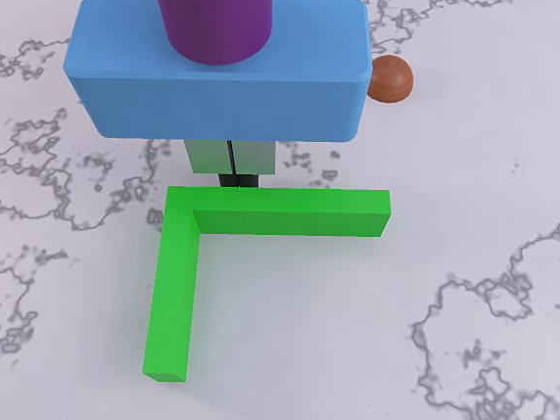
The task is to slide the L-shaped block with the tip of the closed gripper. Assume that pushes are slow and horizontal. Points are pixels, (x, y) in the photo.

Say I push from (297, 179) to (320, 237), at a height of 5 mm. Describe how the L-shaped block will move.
It slides, and turns clockwise by about 20° (seen from above).
